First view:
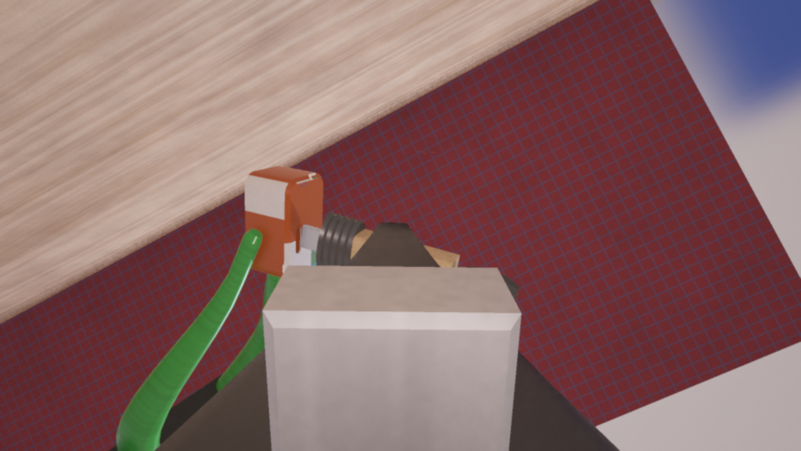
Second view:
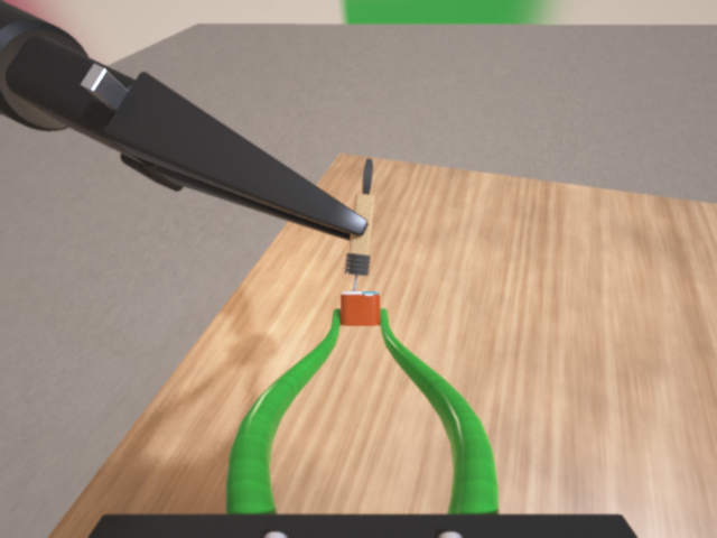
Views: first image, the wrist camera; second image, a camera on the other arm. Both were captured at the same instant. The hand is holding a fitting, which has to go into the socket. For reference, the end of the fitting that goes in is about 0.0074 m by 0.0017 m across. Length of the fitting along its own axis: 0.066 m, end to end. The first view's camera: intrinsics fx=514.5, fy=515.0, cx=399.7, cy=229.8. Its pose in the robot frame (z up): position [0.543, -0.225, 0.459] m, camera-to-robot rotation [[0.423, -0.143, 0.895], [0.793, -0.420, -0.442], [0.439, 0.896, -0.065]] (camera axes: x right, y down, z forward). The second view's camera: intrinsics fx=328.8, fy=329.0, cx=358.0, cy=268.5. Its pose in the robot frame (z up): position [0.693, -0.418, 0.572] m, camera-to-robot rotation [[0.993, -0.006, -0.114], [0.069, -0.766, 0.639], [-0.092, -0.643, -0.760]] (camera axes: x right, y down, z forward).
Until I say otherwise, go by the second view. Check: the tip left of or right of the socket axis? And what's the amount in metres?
0.0015 m right

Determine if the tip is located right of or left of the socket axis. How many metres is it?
0.0015 m right

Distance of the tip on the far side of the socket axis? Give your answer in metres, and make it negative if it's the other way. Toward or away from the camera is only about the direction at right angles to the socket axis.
+0.0013

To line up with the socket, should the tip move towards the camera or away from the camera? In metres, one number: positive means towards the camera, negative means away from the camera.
+0.0013

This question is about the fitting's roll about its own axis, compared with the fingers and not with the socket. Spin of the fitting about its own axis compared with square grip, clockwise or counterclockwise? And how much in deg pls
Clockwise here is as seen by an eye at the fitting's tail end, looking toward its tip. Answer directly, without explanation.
1 deg counterclockwise

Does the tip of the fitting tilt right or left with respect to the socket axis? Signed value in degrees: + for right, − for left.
-6

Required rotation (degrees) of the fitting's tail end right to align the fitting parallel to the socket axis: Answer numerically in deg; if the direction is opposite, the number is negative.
-6

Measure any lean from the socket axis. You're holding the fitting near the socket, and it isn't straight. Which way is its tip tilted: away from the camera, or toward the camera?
away

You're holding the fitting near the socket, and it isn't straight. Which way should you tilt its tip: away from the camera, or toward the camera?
toward

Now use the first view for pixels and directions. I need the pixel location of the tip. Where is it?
x=302, y=235

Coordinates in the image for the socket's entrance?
x=298, y=240

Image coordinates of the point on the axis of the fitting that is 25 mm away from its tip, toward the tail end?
x=378, y=257

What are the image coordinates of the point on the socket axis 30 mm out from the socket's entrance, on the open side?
x=385, y=263

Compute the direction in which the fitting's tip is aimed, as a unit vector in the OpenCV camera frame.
[-0.93, -0.25, 0.26]

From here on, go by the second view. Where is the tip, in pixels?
x=354, y=290

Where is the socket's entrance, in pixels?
x=351, y=291

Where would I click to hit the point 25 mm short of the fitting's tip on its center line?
x=360, y=241

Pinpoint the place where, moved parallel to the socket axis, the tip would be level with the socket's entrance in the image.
x=354, y=291

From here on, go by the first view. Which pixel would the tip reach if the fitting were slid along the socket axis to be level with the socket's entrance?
x=301, y=235
